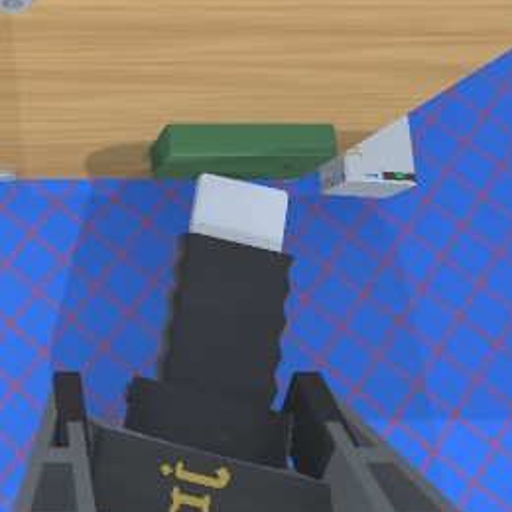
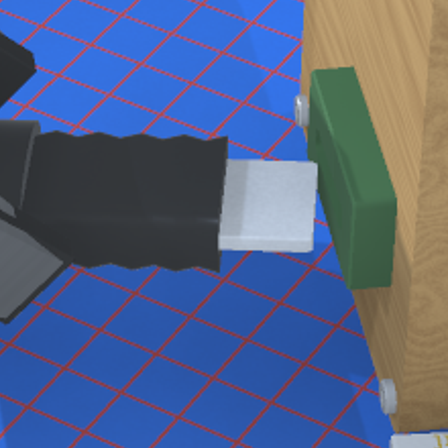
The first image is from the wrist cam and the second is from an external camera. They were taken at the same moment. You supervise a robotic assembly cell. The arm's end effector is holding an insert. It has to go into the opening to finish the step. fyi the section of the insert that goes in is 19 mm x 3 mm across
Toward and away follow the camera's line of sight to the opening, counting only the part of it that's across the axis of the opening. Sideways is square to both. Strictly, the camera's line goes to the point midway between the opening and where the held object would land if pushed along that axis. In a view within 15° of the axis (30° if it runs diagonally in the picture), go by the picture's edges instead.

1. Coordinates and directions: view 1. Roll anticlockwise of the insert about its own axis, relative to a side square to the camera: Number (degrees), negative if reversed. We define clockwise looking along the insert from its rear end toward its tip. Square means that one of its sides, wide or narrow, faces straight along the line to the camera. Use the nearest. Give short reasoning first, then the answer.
Across its tip, its midline runs from [201, 174] to [284, 193]
Square to the camera, that would run from [199, 177] to [288, 189]
So it's rolled about 17° clockwise
=> -17
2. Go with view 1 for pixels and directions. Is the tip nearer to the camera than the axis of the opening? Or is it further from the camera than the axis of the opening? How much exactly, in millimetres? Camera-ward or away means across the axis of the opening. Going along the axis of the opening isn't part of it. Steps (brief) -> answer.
View 1: tip at [242, 183], opening at [239, 168]
View 2: tip at [315, 206], opening at [328, 178]
Let g be the gap along the axis, d the offset away from view 1's camera, and s the offset to the right in view 1
s ≈ 0.3 mm
In view 1 it looks 3.3 mm out along the axis: 0.96 g + 0.27 d = 3.3
In view 2 it looks 4.1 mm across the axis (down is positive): 0.95 d + 0.32 s = 4.1
Solving: g = 2.3 mm, d = 4.2 mm
=> 4.2 mm further
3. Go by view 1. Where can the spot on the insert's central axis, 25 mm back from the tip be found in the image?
[225, 298]
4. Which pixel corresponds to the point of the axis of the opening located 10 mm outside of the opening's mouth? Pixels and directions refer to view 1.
[244, 214]
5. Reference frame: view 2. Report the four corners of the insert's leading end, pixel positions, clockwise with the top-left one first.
[318, 162], [318, 176], [312, 252], [312, 237]
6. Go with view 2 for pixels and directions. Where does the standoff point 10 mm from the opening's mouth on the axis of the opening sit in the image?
[264, 184]
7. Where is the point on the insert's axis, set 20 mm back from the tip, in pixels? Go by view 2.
[185, 202]
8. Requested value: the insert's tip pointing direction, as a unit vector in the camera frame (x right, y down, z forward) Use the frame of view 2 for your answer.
[0.99, 0.03, -0.10]
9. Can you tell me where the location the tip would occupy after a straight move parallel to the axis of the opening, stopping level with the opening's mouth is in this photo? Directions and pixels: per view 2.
[329, 205]
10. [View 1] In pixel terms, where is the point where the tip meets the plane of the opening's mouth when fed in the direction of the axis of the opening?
[241, 173]
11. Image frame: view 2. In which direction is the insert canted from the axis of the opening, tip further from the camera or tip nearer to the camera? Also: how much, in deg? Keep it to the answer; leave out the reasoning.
12 deg nearer
